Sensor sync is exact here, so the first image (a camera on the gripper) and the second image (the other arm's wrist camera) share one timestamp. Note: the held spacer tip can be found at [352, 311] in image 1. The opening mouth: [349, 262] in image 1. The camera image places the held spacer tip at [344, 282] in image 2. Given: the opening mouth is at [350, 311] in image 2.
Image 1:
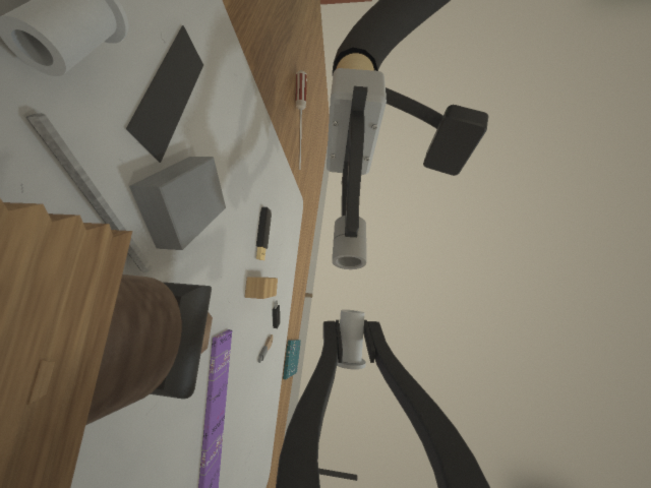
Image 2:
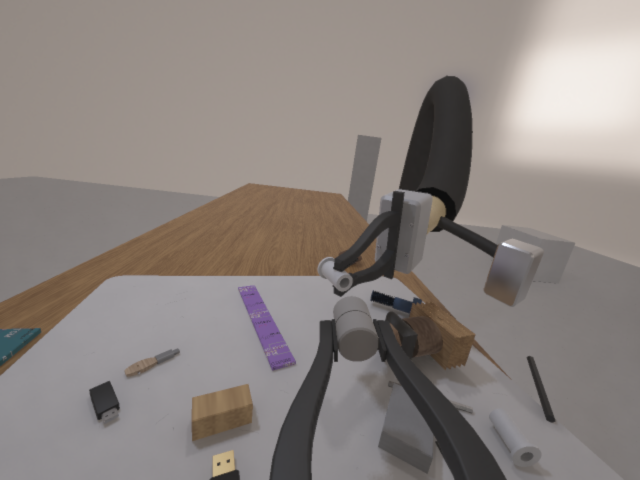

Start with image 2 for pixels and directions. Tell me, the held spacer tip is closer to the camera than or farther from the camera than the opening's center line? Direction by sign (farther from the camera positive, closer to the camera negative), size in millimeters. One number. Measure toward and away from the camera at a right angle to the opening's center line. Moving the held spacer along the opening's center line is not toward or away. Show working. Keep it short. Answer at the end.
Image 2: leading end at [344, 282], opening at [350, 311]
Image 1: leading end at [352, 311], opening at [349, 262]
Let g be the gap along the axis, d the offset away from image 2's camera, and s the offset to the right in image 2
s ≈ 0.7 mm
In image 2 it looks 20.8 mm out along the axis: 0.58 g - 0.81 d = 20.8
In image 1 it looks 28.5 mm out along the axis: 0.9 g - 0.14 d - 0.4 s = 28.5
Solving: g = 31.5 mm, d = -3.1 mm
Answer: -3.1
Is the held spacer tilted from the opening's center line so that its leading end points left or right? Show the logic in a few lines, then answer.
Leading end at [344, 282]
20 mm back along its center line: [332, 271]
If it were straight, that would be at [341, 270]
The difference has a component of 9.0 px left
At about 1.22 px/mm, that's 9.0 / 1.22 = 7.4 mm
Its tail end leans asin(7.4 / 20) = 22° that way, so its leading end points right
Answer: Right
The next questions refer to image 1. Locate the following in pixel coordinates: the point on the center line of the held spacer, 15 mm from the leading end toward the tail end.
[350, 338]
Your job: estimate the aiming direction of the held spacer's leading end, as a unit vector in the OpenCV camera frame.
[0.09, -0.99, 0.14]
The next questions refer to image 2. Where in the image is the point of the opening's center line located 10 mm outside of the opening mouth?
[348, 302]
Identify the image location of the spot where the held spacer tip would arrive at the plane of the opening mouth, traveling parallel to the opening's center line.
[350, 307]
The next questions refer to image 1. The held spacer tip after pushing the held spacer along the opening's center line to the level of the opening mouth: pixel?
[353, 263]
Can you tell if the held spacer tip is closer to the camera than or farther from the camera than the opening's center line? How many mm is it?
0.4 mm farther
